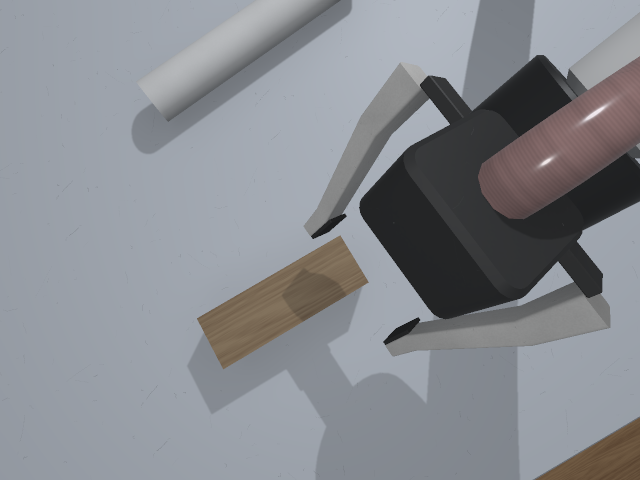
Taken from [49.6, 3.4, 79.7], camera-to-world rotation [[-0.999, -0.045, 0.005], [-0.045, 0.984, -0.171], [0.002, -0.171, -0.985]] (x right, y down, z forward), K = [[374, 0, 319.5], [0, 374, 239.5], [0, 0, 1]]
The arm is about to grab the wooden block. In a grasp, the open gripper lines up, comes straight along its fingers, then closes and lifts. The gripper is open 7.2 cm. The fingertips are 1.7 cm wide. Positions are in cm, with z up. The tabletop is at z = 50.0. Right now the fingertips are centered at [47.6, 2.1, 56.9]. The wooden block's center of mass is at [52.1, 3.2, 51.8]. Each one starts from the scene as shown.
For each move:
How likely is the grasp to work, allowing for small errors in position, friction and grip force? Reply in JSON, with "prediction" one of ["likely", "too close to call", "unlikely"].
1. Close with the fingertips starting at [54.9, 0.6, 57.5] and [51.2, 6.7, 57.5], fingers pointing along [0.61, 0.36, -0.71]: {"prediction": "unlikely"}
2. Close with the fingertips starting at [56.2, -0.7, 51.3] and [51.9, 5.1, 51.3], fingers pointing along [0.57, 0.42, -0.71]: {"prediction": "unlikely"}
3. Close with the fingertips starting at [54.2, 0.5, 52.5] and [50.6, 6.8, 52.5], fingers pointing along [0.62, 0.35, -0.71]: {"prediction": "likely"}
